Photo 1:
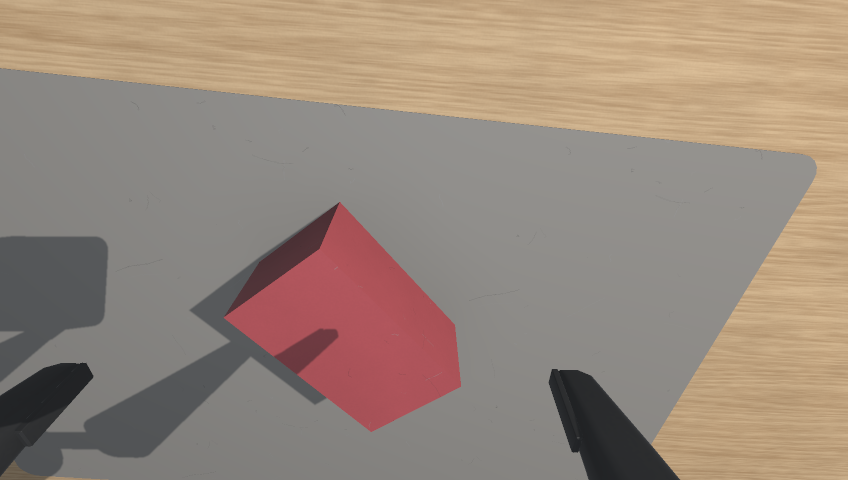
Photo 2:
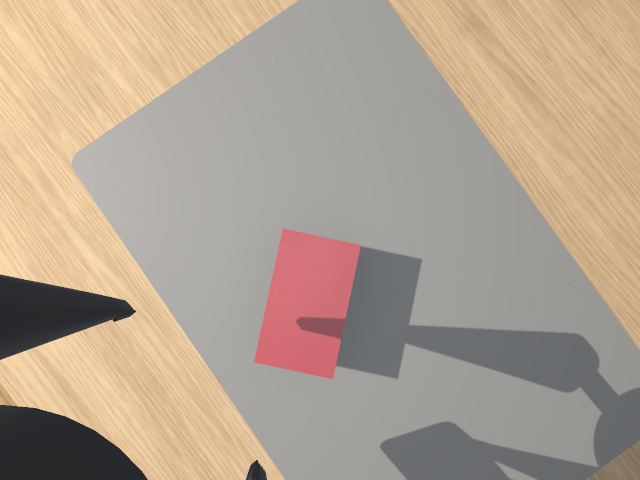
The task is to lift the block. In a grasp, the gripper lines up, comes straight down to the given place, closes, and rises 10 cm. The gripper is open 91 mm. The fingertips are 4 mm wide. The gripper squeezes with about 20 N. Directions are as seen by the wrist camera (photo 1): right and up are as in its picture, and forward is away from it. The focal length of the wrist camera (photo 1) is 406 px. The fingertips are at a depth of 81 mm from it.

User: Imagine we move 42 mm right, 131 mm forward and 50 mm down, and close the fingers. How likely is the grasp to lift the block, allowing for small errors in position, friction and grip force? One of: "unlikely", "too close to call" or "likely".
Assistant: unlikely

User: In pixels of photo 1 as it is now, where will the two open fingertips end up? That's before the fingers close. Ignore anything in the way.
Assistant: [378, 385] and [552, 388]

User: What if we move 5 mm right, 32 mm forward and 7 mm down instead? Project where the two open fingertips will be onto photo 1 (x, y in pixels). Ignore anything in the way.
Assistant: [204, 358] and [532, 363]

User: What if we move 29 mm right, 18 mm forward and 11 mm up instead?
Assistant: [272, 299] and [644, 304]

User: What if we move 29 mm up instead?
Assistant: [91, 223] and [549, 231]

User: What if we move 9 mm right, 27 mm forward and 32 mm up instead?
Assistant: [207, 215] and [551, 221]
